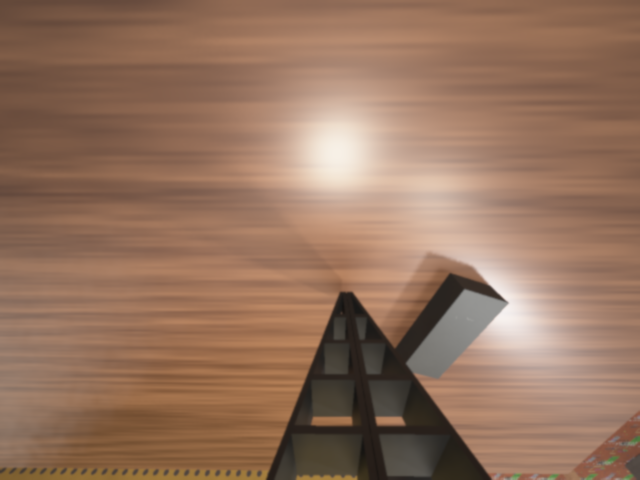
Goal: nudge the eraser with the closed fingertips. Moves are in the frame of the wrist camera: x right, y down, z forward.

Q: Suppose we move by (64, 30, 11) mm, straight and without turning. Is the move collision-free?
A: No.

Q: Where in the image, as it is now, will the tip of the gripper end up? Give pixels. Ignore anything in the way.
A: (469, 353)

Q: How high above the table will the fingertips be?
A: 7 mm

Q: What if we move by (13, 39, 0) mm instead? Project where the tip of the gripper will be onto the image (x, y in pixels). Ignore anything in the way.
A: (374, 384)

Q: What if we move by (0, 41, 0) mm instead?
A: (345, 389)
